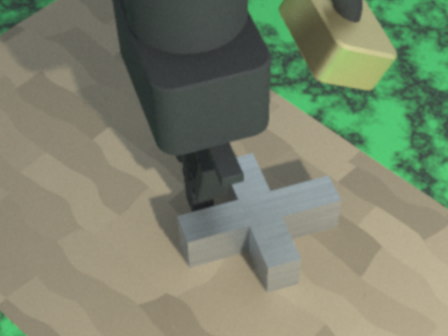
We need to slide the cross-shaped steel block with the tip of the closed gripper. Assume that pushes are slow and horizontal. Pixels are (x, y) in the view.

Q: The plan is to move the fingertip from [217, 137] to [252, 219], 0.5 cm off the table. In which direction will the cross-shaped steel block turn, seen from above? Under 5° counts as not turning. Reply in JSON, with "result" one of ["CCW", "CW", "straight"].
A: {"result": "straight"}
